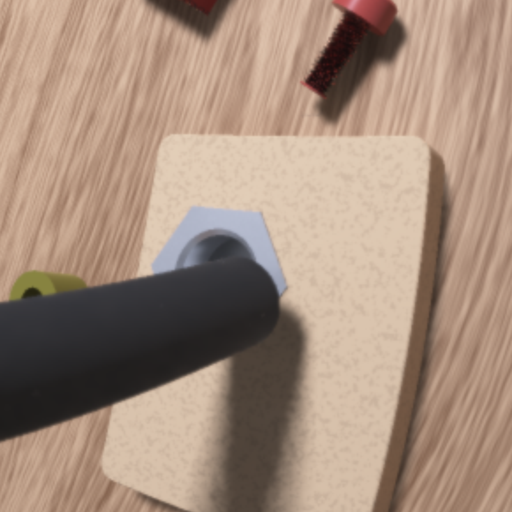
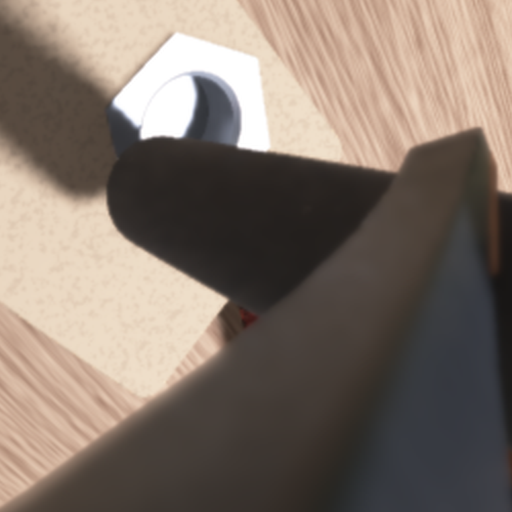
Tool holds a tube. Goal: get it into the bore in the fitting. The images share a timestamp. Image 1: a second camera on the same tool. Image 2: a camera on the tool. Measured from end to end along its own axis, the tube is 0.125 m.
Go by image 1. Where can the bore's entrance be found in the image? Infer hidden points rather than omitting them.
(214, 276)
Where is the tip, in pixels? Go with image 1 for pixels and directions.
(238, 302)
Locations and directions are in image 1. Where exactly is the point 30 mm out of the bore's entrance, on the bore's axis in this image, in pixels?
(154, 272)
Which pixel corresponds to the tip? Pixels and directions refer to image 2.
(160, 192)
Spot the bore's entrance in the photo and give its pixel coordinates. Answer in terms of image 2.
(192, 128)
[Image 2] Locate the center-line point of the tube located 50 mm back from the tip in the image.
(268, 231)
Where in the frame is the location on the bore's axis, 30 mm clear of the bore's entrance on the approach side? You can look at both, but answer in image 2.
(260, 158)
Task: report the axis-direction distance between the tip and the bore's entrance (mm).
16.4 mm
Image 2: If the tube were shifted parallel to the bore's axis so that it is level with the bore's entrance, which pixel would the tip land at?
(130, 173)
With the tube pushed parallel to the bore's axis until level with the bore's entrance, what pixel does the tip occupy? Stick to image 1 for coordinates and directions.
(266, 301)
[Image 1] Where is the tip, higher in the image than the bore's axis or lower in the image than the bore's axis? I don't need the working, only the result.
Lower
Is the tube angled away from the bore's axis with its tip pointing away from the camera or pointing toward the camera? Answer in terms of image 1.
Toward
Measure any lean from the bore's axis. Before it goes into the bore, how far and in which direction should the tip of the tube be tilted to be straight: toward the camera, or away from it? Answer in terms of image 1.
4° away from the camera
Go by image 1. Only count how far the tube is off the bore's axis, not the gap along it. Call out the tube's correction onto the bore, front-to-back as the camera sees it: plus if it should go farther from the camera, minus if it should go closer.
+16.8 mm
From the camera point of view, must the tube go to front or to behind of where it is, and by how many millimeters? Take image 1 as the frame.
To behind, 16.8 mm
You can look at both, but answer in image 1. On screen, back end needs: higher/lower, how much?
Higher, 10°
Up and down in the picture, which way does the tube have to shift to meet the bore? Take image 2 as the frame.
Up
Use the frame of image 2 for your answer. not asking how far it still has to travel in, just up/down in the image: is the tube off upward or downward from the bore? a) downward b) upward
a
